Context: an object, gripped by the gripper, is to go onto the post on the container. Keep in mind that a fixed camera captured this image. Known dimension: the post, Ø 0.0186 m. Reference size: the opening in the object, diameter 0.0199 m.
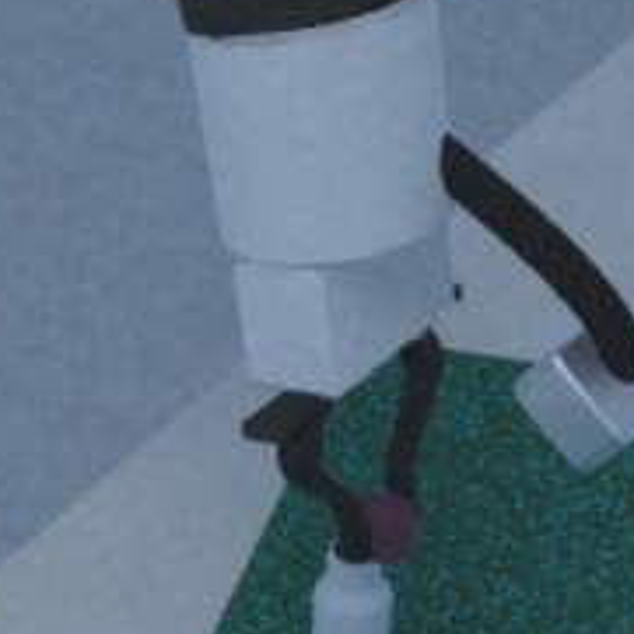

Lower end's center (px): x=379, y=543
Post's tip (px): x=355, y=548
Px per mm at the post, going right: 2.9
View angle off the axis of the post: 53°
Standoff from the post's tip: 0.1 mm
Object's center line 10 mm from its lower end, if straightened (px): x=380, y=519
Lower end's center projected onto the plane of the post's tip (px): x=379, y=544

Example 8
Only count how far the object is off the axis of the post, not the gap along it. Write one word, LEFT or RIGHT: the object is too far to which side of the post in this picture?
RIGHT

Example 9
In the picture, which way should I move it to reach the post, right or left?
left
